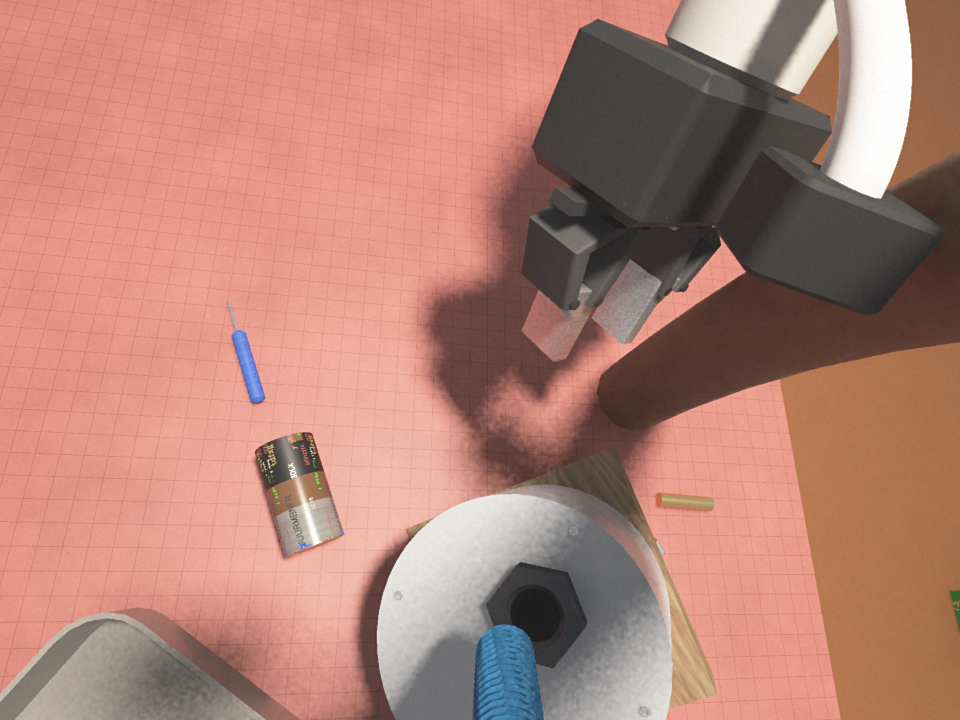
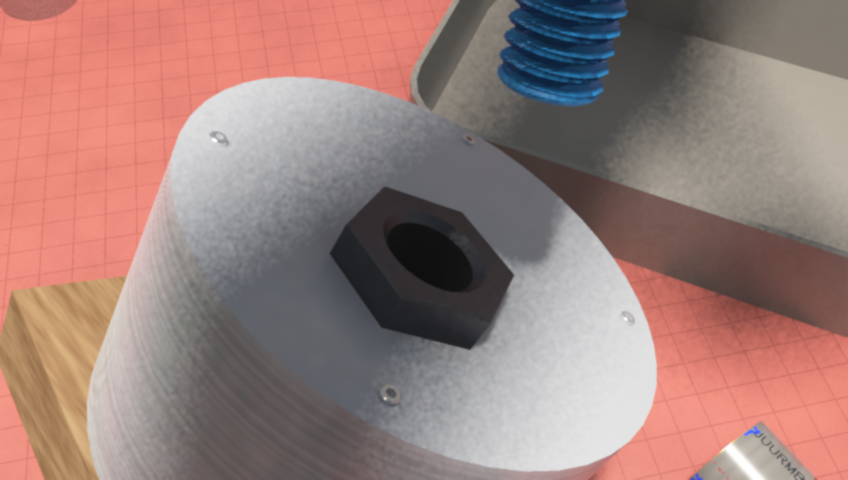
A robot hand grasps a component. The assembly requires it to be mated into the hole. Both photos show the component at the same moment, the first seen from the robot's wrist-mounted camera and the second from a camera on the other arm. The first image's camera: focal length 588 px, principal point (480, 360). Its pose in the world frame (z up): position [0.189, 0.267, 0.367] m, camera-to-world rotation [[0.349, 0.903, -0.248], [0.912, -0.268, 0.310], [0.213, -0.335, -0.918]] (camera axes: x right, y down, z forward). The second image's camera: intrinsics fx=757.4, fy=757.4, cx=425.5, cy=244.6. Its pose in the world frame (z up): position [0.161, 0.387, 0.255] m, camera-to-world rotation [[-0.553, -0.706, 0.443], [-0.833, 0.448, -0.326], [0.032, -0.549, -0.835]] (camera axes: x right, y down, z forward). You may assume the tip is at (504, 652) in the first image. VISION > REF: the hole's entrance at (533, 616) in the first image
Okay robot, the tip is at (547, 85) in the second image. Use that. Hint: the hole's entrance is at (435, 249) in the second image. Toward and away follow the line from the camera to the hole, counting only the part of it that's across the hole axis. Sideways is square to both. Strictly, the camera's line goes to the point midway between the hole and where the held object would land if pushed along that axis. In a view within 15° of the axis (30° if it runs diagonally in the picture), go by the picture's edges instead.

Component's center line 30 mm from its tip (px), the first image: (507, 704)
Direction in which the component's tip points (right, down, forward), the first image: [0.02, 0.00, 1.00]
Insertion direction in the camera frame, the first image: [0.30, 0.15, 0.94]
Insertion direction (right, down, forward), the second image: [-0.46, 0.70, 0.54]
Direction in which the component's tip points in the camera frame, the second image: [-0.17, 0.82, 0.55]
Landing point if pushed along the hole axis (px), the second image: (437, 248)
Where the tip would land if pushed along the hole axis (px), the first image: (531, 617)
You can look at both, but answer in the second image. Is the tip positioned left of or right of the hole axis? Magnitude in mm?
0 mm
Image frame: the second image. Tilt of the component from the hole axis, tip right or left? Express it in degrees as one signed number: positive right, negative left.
18
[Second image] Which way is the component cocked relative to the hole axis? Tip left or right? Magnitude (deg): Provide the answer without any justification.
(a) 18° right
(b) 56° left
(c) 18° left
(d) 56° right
a
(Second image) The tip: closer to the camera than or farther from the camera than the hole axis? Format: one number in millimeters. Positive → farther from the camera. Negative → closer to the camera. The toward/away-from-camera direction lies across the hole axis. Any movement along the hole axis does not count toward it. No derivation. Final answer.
1
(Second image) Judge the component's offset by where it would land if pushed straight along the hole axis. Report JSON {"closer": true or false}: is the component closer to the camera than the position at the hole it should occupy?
{"closer": false}
